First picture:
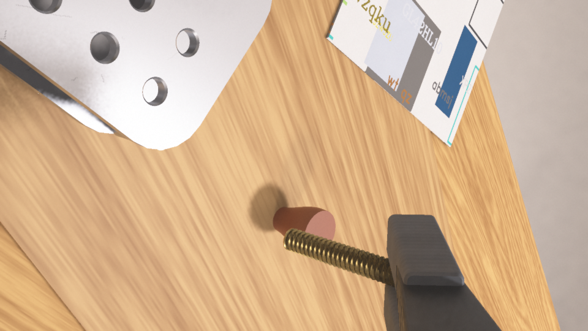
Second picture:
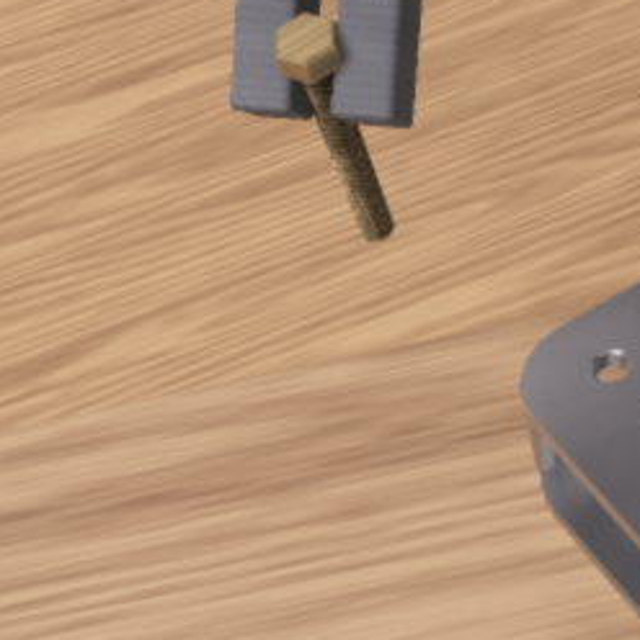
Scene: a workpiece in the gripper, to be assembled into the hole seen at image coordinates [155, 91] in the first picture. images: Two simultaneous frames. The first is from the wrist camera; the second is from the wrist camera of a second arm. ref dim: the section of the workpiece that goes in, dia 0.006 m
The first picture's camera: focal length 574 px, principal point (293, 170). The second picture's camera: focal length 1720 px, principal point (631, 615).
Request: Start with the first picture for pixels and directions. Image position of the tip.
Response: (289, 238)
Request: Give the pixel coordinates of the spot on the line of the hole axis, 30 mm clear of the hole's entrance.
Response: (223, 105)
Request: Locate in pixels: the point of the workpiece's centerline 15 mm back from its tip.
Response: (338, 255)
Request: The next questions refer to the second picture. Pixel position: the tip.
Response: (378, 229)
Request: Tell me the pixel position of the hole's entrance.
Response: (611, 365)
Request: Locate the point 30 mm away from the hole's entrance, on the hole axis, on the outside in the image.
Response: (595, 252)
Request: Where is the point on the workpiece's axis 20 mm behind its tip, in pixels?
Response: (347, 148)
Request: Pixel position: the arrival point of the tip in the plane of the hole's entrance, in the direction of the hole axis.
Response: (423, 387)
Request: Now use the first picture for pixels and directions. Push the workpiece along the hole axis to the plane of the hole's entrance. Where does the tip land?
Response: (193, 200)
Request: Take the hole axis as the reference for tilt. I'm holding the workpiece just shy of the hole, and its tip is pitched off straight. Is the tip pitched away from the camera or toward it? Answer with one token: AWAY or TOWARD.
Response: TOWARD
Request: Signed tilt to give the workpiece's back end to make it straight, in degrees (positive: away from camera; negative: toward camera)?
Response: -6.0°
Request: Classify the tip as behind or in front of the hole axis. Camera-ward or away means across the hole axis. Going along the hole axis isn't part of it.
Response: behind
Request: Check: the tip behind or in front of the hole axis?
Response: behind
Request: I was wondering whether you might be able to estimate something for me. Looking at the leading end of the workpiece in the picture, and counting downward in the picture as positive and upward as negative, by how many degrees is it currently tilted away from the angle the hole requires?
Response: +2.4°
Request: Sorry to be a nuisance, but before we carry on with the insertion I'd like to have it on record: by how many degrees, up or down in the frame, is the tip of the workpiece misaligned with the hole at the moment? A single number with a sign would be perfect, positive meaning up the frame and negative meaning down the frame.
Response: -2.4°
